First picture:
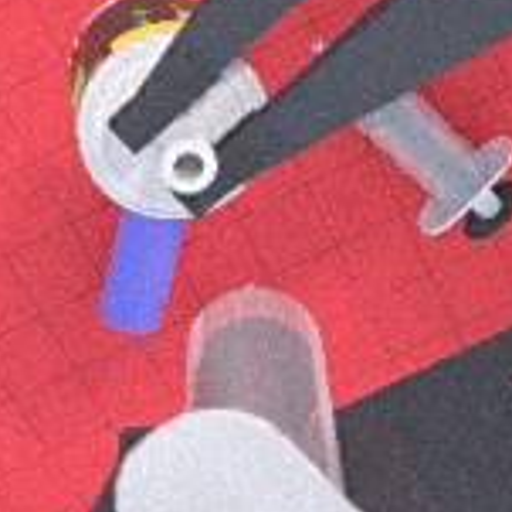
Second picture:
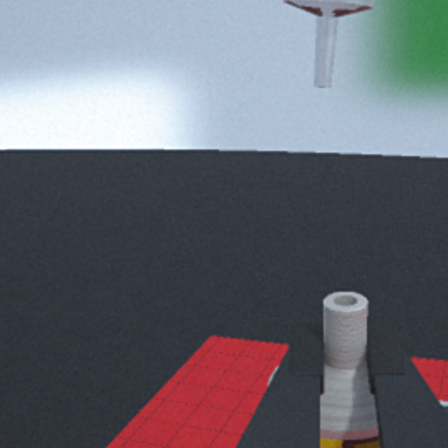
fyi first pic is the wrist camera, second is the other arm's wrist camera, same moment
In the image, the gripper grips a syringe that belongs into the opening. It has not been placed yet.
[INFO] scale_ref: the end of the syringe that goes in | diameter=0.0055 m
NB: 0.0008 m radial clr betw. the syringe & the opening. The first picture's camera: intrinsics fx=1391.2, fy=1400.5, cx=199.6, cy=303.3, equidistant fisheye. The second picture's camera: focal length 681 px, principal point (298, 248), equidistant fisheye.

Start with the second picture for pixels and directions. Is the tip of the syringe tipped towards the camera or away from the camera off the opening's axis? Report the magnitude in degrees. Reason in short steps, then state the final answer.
If it were straight, the syringe would be seen about 82° from end-on
It's seen about 88° from end-on
Its tail end leans 88 - 82 = 6° away from the camera, so its tip points towards the camera
So: towards, 6°

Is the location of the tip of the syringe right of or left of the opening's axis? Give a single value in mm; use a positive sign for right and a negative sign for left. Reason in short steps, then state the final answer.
Tip at (322, 87), opening at (345, 300)
Gap along the axis ≈ 60.2 mm
Pushed straight in, it lands at (324, 301)
Its miss has a component of 21.5 px left
Scale that way ≈ 3.53 px/mm
Offset = 21.5 / 3.53 = 6.1 mm
So: -6.1

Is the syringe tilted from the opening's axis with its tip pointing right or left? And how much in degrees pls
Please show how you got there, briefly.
Tip at (322, 87)
10 mm back along its center line: (325, 48)
If it were straight, that would be at (321, 48)
The difference has a component of 3.3 px right
At about 3.96 px/mm, that's 3.3 / 3.96 = 0.8 mm
Its tail end leans asin(0.8 / 10) = 5° that way, so its tip points left
So: left, 5°
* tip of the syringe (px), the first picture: (251, 296)
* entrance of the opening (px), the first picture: (189, 167)
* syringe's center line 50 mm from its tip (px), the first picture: (259, 435)
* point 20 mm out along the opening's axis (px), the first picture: (200, 198)
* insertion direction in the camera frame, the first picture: [-0.13, -0.42, 0.90]
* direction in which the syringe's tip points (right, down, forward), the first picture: [0.01, -0.42, 0.91]
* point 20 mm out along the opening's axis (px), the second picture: (346, 234)
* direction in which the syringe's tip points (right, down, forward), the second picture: [-0.07, 0.96, 0.27]
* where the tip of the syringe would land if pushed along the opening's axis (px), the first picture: (207, 185)

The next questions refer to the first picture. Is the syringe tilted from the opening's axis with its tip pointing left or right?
right

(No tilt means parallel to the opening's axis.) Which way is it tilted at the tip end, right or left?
right
